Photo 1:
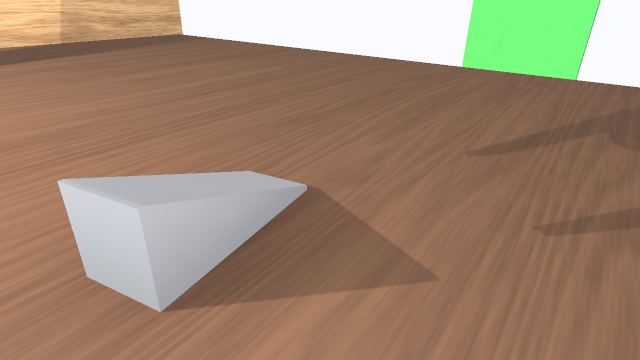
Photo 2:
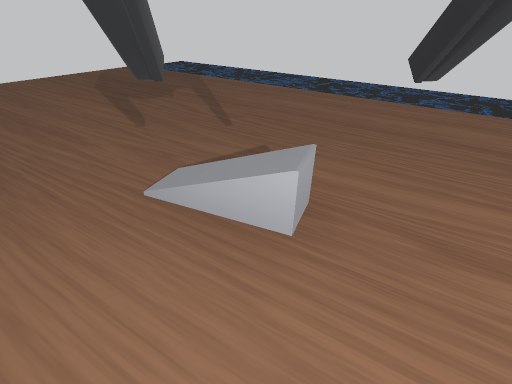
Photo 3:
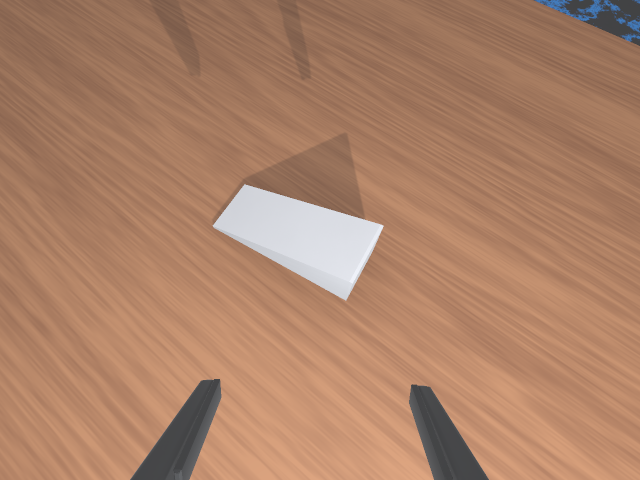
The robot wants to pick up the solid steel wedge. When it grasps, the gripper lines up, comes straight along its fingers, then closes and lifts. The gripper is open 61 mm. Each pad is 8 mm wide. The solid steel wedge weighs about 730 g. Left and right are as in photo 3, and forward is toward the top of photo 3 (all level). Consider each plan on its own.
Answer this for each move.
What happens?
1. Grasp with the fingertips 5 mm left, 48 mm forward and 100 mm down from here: A finger hits the table on the way in.
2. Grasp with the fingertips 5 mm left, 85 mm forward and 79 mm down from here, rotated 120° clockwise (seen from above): It's held firmly, and lifts cleanly.
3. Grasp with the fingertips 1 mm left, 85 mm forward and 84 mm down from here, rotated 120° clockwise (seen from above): It's held firmly, and lifts cleanly.
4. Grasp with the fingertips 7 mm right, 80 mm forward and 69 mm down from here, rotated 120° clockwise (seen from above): It's held firmly, and lifts cleanly.
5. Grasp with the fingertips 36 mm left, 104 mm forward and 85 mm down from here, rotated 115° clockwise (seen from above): It swings in the fingers, since they grip too far from its center of mass.
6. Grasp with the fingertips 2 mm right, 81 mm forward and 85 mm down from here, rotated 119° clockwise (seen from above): It's held firmly, and lifts cleanly.
